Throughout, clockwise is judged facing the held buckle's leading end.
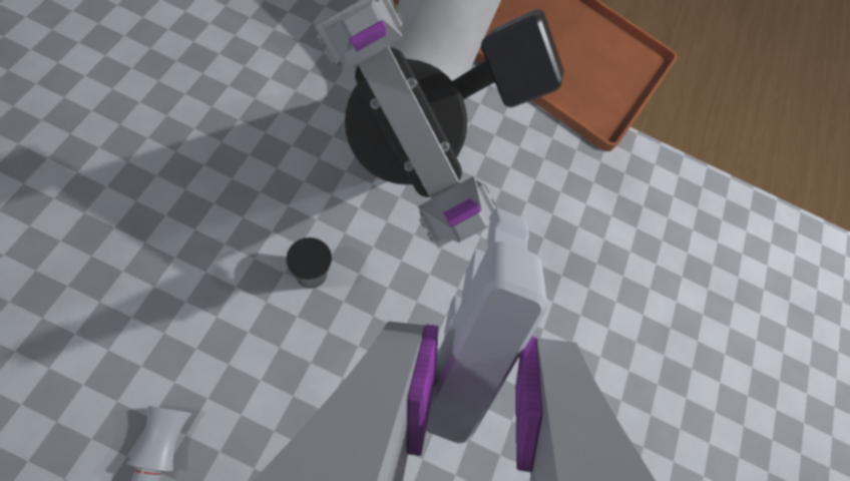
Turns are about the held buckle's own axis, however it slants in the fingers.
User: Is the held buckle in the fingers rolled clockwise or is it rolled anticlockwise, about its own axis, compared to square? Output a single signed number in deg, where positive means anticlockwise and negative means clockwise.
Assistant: 18
